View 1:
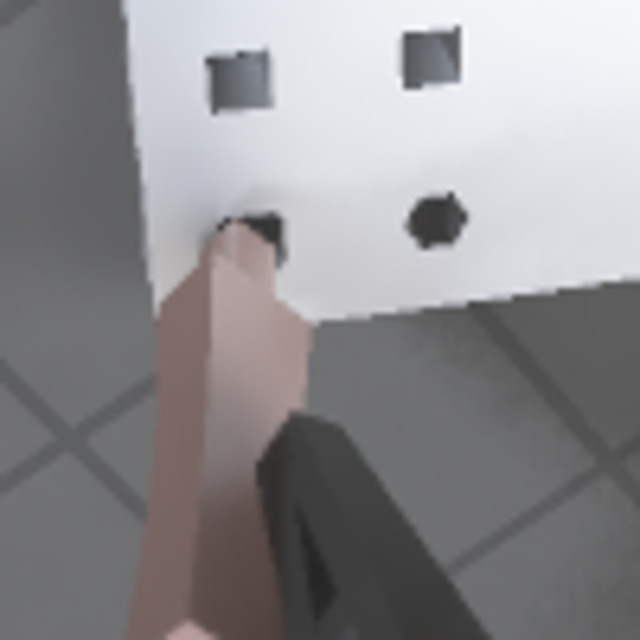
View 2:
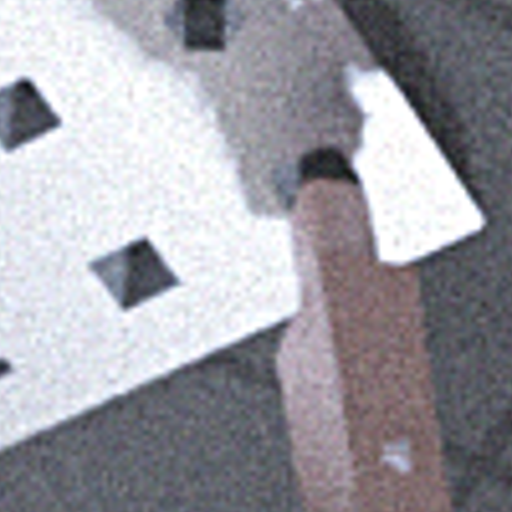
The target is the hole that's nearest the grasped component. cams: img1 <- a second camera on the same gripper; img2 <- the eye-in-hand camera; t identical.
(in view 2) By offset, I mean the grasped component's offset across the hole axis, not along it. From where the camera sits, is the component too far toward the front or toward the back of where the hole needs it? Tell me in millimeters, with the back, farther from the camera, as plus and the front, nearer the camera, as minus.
+1.3 mm
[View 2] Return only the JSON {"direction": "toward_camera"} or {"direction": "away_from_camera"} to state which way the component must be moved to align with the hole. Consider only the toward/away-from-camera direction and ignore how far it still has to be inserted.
{"direction": "toward_camera"}
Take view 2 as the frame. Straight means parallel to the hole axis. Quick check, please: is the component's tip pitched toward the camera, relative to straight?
Yes
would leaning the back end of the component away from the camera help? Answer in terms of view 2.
no
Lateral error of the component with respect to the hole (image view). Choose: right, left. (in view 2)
Right
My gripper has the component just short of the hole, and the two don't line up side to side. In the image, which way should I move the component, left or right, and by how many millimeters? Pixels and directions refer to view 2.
Left, 0.6 mm
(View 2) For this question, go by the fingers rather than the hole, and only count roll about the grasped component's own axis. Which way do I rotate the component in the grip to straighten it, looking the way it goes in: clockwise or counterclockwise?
counterclockwise
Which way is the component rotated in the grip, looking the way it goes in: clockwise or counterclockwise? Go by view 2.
clockwise
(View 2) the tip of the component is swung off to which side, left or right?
left
